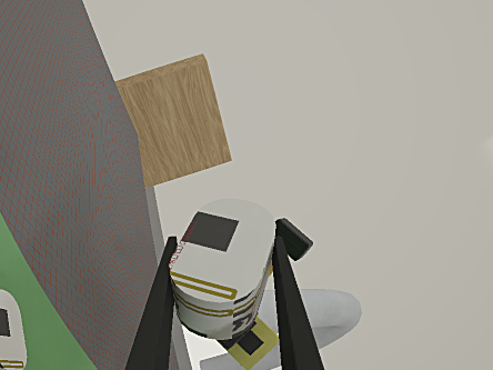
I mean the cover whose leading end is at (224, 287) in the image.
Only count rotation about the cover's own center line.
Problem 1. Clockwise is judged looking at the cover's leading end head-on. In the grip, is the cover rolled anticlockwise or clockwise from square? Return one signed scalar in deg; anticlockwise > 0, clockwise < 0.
18
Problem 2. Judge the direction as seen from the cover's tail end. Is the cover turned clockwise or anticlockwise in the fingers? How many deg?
18° clockwise
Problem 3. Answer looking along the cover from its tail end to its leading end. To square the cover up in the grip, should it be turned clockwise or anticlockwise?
anticlockwise
